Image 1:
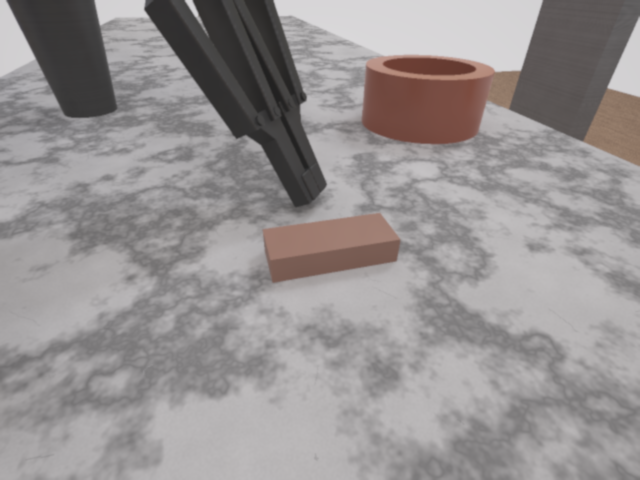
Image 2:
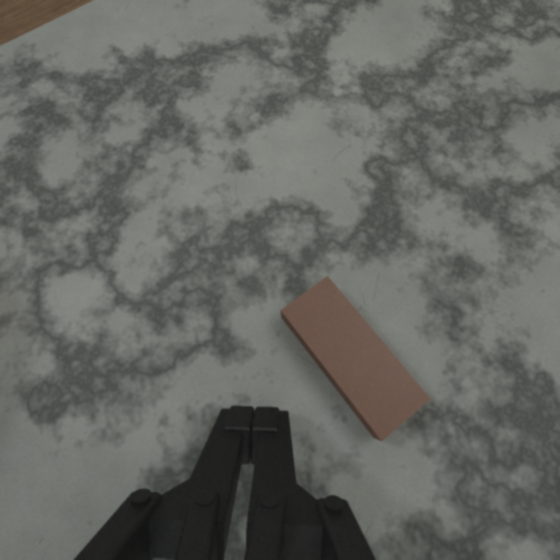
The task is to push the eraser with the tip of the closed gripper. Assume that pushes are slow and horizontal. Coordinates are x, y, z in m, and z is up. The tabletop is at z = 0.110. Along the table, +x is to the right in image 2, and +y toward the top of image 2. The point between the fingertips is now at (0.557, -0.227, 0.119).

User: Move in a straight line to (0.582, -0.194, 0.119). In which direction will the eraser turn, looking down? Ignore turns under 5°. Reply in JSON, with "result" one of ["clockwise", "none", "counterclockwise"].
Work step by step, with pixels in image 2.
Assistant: The push goes from (254, 422) to (321, 332).
In image 2, it goes mostly up.
The center of mass is at (349, 354).
The push's line passes left of the center of mass.
Pushing up, left of the center of mass, turns it clockwise.
Answer: {"result": "clockwise"}

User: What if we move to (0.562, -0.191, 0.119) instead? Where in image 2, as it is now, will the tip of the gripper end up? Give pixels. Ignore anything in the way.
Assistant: (270, 324)

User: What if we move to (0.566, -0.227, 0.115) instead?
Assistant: (280, 422)

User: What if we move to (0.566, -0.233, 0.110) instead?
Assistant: (280, 437)
